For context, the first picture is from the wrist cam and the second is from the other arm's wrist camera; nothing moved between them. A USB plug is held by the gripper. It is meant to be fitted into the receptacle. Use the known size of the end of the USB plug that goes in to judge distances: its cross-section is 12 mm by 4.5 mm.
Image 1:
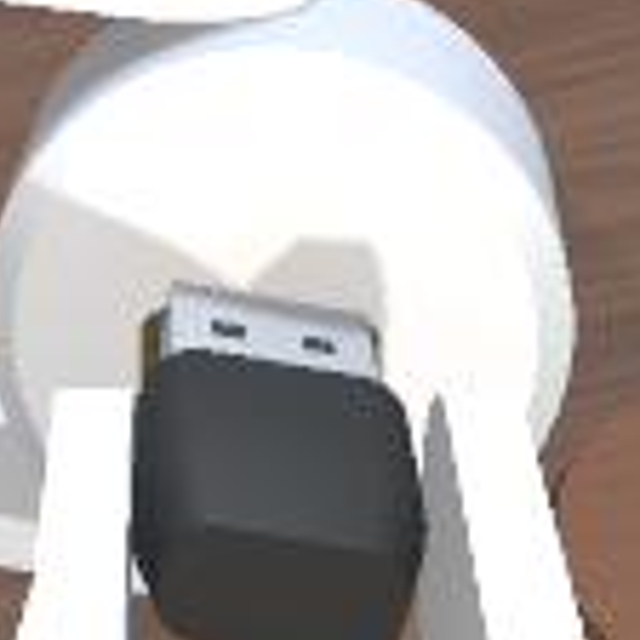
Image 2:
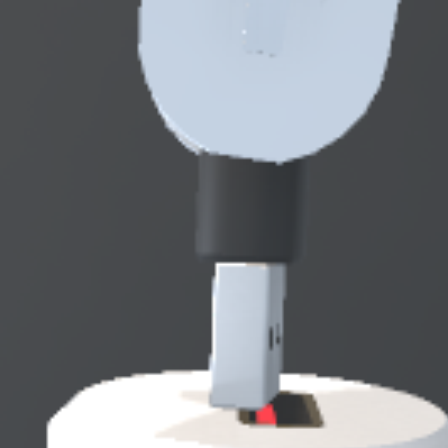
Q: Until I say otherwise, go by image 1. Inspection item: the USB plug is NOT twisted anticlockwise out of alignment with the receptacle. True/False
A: True

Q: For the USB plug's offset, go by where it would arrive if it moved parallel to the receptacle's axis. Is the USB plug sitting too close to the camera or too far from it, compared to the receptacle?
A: Too close

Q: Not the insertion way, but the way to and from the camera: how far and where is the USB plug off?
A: 2.8 mm too close to the camera

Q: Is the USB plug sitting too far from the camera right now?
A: No

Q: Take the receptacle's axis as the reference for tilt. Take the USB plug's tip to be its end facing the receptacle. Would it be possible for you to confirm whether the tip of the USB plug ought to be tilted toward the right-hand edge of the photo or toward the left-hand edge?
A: It ought to be tilted toward the right-hand edge.

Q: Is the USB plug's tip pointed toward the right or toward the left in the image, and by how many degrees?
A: Toward the left, 4°

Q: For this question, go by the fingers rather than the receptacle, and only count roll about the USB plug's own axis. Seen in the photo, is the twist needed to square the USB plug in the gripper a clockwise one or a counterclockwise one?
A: It's a counterclockwise twist.
